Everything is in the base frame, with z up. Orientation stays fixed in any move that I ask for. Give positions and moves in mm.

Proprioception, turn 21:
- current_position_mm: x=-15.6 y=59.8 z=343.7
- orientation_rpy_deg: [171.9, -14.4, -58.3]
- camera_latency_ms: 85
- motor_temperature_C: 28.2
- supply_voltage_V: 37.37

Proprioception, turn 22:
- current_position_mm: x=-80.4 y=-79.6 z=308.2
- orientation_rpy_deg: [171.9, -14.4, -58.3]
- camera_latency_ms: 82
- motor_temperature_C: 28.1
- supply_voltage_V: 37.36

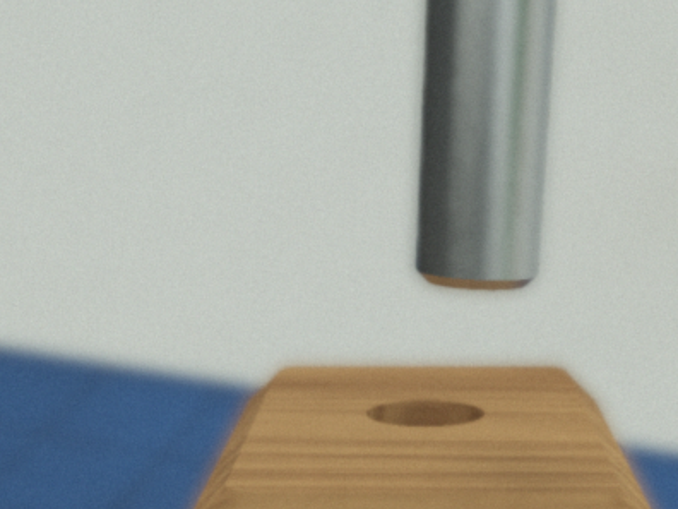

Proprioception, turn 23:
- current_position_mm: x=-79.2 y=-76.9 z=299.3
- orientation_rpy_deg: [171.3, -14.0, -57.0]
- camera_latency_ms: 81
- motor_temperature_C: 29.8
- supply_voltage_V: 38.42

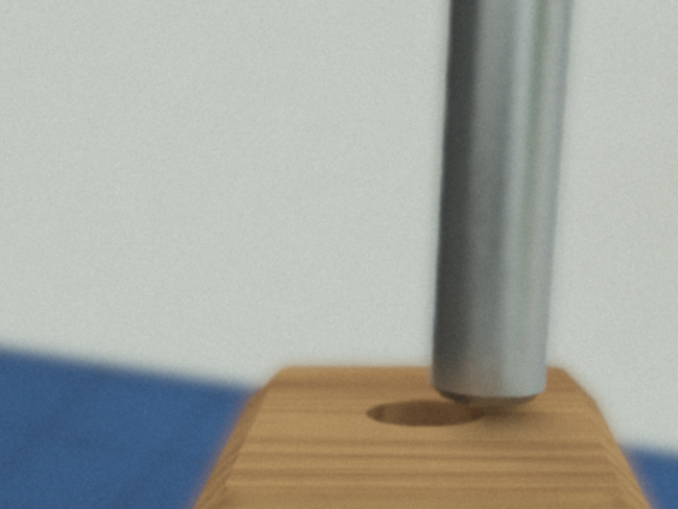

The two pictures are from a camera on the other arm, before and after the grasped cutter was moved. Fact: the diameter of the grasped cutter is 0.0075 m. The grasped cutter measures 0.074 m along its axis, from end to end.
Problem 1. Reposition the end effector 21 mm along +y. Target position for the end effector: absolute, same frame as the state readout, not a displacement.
x=-79.2 y=-55.9 z=299.3

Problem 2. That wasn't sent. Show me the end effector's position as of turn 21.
x=-15.6 y=59.8 z=343.7
